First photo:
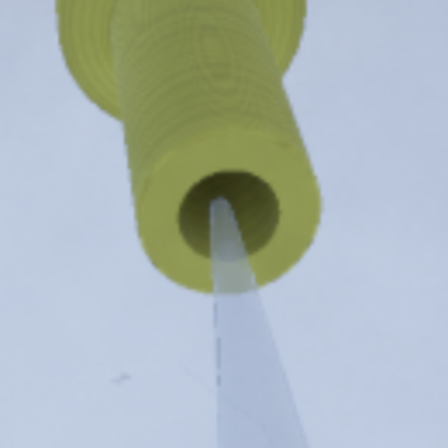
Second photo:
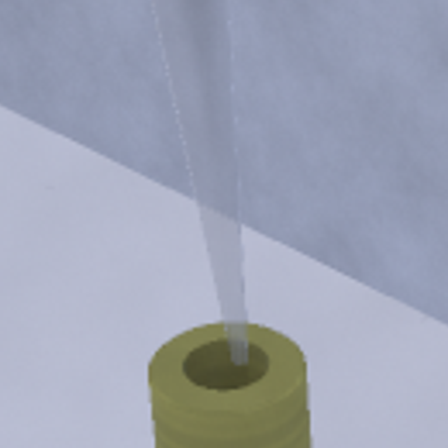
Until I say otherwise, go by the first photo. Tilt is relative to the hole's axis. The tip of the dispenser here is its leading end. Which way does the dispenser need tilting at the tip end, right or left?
Left

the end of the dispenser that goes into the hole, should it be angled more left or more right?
left

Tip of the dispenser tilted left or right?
Right

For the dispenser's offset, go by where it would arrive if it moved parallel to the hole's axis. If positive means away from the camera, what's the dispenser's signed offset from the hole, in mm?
-1.5 mm

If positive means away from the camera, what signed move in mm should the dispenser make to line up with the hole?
+1.5 mm

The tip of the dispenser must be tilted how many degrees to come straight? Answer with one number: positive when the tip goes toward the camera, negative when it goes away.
-6°
